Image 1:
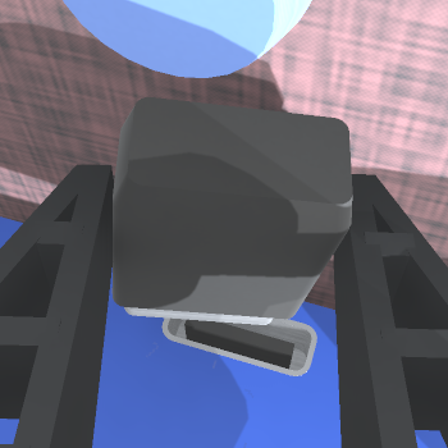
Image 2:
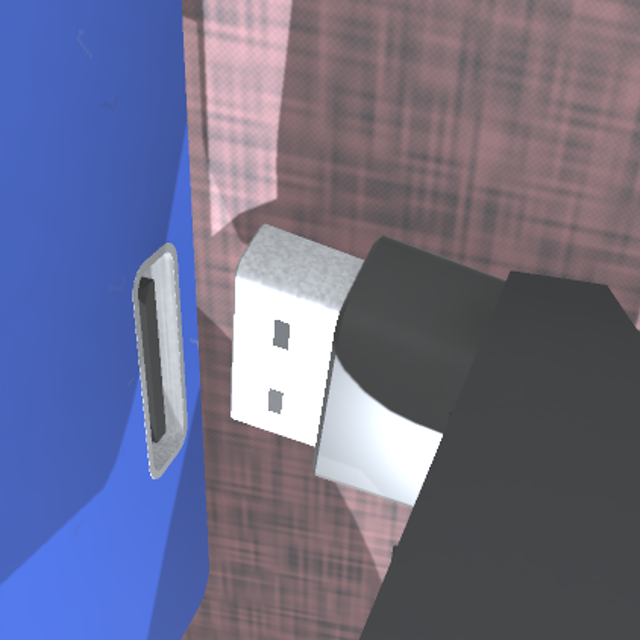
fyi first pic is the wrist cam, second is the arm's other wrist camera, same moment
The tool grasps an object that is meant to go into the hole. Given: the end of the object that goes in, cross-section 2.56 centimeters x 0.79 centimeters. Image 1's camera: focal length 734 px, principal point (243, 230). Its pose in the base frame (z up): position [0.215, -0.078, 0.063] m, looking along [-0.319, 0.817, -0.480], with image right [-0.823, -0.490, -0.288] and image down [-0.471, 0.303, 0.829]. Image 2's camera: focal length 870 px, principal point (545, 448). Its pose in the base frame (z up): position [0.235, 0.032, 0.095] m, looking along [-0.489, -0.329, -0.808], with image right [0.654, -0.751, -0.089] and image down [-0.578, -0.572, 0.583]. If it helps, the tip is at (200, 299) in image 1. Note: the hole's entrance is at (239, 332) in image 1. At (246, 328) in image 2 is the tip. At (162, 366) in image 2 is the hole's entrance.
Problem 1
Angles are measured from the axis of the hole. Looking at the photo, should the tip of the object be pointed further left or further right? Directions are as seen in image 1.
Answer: It should be pointed further right.
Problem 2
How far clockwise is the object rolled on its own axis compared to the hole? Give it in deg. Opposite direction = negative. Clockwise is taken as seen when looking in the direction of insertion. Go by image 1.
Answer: -16
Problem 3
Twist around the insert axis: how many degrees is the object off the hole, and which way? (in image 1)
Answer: 16°, counterclockwise
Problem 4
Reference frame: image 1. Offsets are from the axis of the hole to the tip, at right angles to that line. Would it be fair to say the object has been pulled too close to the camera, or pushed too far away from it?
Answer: pushed
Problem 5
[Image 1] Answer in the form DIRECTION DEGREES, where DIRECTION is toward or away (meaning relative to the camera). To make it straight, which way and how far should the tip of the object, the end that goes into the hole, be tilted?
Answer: toward 3
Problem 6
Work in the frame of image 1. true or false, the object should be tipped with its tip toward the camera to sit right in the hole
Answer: true
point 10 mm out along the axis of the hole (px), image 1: (240, 310)
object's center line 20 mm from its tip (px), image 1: (214, 250)
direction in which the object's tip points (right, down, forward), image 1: [-0.16, 0.45, 0.88]
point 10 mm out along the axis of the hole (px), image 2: (250, 385)
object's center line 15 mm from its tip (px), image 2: (378, 374)
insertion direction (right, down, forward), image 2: [-0.98, -0.21, -0.04]
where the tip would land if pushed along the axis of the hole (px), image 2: (159, 309)
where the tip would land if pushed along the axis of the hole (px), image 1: (201, 320)
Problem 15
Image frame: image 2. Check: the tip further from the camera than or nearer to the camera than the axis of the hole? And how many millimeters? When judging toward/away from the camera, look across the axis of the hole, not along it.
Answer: 4 mm nearer
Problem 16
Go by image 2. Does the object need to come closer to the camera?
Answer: No.
